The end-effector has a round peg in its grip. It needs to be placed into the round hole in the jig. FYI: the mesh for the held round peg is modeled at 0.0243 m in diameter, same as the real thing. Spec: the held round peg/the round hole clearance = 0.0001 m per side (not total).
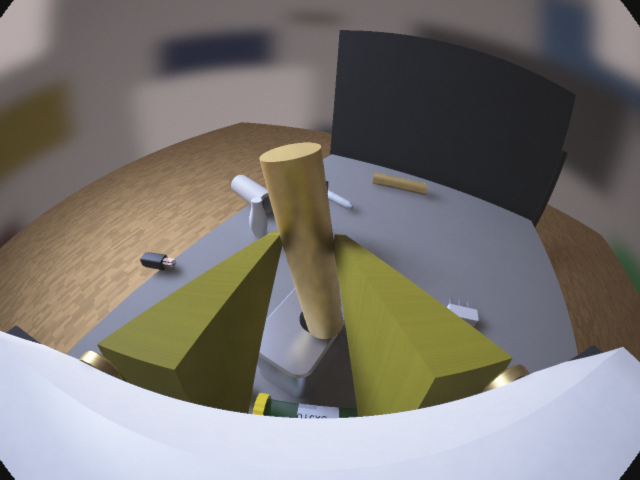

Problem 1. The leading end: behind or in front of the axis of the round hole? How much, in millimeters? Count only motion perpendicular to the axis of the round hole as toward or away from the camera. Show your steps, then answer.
Leading end at (325, 323), round hole at (316, 319)
Gap along the axis ≈ 3.6 mm
Pushed straight in, it lands at (324, 326)
Its miss has a component of 6.1 px toward the viewer
Scale that way ≈ 1.2 px/mm
Offset = 6.1 / 1.2 = 5.1 mm
Answer: In front, 5.1 mm

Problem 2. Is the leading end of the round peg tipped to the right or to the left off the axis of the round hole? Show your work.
Leading end at (325, 323)
50 mm back along its center line: (314, 271)
If it were straight, that would be at (332, 272)
The difference has a component of 18.8 px to the left
At about 1.91 px/mm, that's 18.8 / 1.91 = 9.8 mm
Its rear end leans asin(9.8 / 50) = 11° that way, so its leading end points to the right
Answer: Right

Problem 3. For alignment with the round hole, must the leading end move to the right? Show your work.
Leading end at (325, 323), round hole at (316, 319)
Gap along the axis ≈ 3.6 mm
Pushed straight in, it lands at (324, 326)
Its miss has a component of 8.9 px to the right
Scale that way ≈ 1.44 px/mm
Offset = 8.9 / 1.44 = 6.2 mm
Answer: No

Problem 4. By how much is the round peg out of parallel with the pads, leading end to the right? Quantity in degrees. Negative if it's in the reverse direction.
+11

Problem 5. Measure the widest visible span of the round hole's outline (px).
35 px

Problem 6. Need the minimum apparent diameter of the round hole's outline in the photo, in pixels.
29 px

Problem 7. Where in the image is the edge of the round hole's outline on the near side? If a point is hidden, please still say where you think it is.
(314, 334)

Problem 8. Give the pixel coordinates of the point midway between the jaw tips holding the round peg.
(308, 239)

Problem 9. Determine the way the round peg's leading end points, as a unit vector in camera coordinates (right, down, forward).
[0.14, 0.80, 0.59]

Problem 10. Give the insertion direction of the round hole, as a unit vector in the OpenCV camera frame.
[-0.05, 0.79, 0.62]

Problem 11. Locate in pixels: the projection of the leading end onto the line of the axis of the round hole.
(317, 316)
